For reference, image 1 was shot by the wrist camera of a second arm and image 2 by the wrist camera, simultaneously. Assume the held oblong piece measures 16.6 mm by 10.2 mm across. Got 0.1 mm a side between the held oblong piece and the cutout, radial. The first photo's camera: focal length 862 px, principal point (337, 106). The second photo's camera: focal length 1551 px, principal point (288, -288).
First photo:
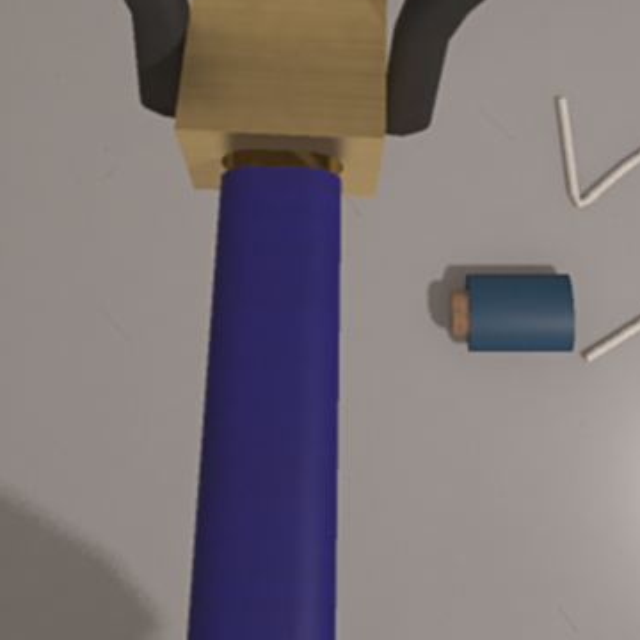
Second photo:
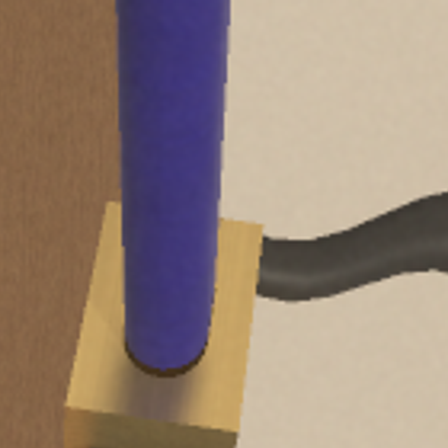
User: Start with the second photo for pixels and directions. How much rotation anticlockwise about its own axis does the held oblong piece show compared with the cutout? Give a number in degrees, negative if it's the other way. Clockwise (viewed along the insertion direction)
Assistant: 0.3

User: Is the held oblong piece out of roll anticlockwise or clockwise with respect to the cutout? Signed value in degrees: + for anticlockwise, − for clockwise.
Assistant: 0.3

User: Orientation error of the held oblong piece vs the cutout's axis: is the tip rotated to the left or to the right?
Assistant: right

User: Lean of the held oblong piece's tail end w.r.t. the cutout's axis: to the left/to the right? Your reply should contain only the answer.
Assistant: left

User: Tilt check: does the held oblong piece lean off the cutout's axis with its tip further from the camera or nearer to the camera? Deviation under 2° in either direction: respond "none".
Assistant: none

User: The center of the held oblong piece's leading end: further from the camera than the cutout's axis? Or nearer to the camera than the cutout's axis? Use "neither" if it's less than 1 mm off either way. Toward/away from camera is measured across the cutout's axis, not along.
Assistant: neither

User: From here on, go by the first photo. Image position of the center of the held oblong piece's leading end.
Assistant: (281, 179)

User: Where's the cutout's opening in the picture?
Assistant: (282, 165)

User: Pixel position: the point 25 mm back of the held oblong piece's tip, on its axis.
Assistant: (273, 368)

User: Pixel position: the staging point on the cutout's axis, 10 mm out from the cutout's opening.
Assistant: (277, 235)

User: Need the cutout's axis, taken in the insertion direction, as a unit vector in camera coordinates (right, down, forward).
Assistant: [0.04, -0.89, 0.45]

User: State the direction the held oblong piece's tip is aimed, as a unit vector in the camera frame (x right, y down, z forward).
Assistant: [0.01, -0.91, 0.41]

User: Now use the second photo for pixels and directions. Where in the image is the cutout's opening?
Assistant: (169, 310)

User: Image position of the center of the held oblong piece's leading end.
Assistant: (170, 302)

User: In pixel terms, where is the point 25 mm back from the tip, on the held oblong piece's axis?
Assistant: (172, 195)

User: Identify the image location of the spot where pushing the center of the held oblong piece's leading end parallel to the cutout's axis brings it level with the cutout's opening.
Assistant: (169, 310)

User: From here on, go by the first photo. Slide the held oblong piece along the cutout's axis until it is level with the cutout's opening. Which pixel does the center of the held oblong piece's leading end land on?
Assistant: (282, 165)
